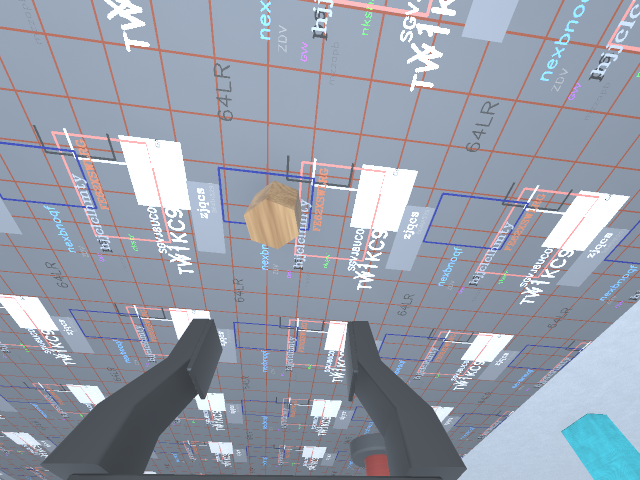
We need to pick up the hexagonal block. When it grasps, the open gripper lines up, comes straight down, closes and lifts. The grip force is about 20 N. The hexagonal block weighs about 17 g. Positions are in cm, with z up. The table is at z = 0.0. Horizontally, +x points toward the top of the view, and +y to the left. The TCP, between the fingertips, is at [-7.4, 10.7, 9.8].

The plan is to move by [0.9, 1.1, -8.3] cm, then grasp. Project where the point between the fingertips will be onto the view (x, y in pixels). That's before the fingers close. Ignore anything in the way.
[280, 228]

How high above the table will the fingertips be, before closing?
1.6 cm

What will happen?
It's held firmly, and lifts cleanly.
